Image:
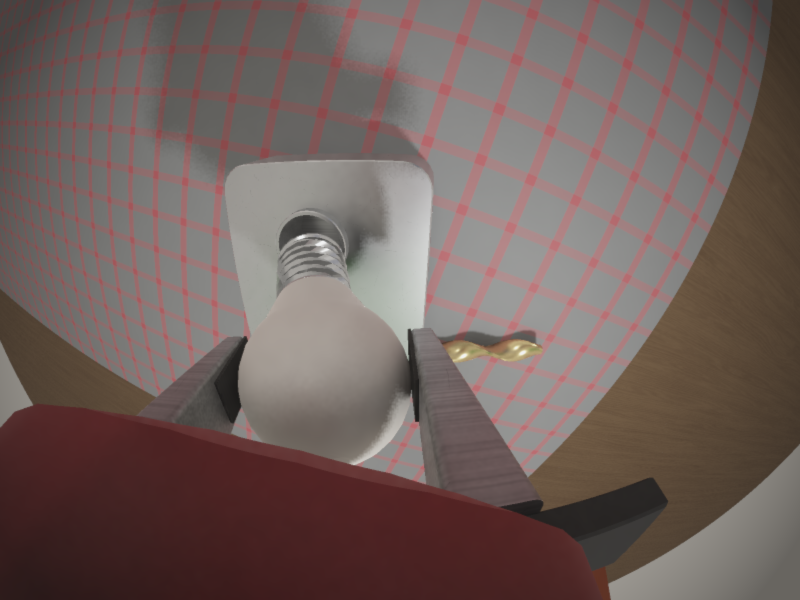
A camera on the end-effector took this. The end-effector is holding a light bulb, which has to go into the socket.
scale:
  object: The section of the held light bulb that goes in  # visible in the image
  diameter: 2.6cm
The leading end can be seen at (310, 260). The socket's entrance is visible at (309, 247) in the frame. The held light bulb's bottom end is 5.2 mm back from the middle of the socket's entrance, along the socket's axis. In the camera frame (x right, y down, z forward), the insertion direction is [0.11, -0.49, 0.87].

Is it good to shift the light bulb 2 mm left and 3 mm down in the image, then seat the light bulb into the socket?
Not yet. That move goes the wrong way. Swing the light bulb's tail end 21° left and 14° up in the image, pivoting on its leading end. Move the light bulb 2 mm left and 3 mm up in the image. Then guide it straight in.

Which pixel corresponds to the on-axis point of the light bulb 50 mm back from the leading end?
(322, 368)

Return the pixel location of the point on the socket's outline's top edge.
(305, 215)

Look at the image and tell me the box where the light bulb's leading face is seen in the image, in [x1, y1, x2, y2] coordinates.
[279, 233, 341, 284]

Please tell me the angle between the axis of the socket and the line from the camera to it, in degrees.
29°

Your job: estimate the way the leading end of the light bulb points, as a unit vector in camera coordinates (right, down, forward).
[-0.25, -0.67, 0.69]

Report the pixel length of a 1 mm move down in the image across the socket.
2.4

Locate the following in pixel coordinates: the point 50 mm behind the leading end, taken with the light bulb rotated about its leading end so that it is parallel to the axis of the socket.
(248, 336)
